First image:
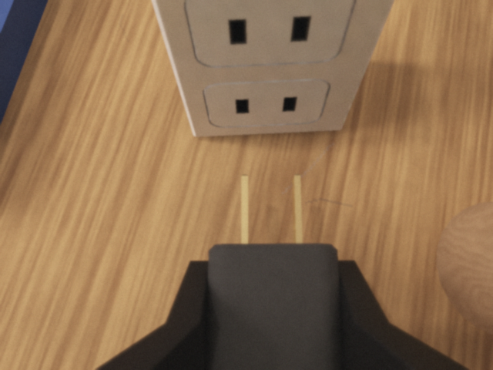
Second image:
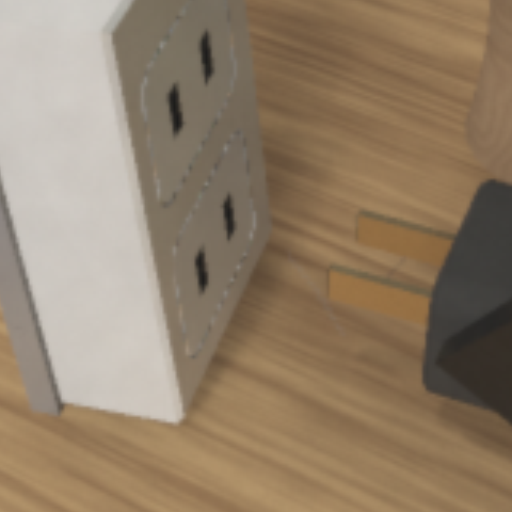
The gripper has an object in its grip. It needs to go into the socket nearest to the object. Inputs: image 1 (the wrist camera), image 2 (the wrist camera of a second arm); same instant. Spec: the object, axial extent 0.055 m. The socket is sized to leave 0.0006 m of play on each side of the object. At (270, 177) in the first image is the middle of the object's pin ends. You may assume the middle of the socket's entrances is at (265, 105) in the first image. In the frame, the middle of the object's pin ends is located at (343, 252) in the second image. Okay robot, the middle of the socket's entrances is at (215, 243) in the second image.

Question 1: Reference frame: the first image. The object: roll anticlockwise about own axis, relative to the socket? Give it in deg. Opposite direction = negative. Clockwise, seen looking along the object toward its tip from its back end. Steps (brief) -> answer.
Across its tip, its midline runs from (241, 177) to (299, 176)
Matched to the socket, that would run from (241, 177) to (299, 176)
So it's rolled about 0°
Final answer: 0

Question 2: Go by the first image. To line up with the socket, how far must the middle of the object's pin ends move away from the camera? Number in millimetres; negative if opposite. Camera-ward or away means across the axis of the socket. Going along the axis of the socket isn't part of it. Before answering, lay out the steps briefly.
The first image: tip at (270, 177), socket at (265, 105)
The second image: tip at (343, 252), socket at (215, 243)
Let g be the gap along the axis, d the offset away from the first image's camera, and s the offset to the right in the first image
s ≈ 0.0 mm
In the first image it looks 17.6 mm out along the axis: 0.89 g + 0.45 d = 17.6
In the second image it looks -1.9 mm across the axis (down is positive): 0.65 d - 0.76 s = -1.9
Solving: g = 21.3 mm, d = -2.9 mm
Final answer: 2.9

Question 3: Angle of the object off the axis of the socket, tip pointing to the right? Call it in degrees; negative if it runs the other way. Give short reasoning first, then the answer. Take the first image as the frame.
Tip at (270, 177)
30 mm back along its center line: (272, 302)
If it were straight, that would be at (278, 301)
The difference has a component of 6.1 px to the left
At about 4.34 px/mm, that's 6.1 / 4.34 = 1.4 mm
Its back end leans asin(1.4 / 30) = 3° that way, so its tip points to the right
Final answer: 3

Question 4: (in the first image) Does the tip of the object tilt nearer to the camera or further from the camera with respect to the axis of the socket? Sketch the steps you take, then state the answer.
If it were straight, the object would be seen about 72° from end-on
It's seen about 76° from end-on
Its back end leans 76 - 72 = 4° further from the camera, so its tip points nearer to the camera
Final answer: nearer

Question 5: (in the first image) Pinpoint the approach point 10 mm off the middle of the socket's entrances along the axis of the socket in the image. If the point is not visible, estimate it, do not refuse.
(268, 139)

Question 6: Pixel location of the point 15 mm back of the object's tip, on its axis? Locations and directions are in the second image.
(436, 278)

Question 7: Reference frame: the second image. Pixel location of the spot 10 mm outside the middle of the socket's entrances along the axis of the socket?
(275, 253)

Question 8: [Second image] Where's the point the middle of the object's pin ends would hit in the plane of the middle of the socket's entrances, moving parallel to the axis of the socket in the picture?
(213, 230)

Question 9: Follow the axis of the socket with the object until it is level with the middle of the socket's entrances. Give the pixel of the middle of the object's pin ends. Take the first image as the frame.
(265, 100)
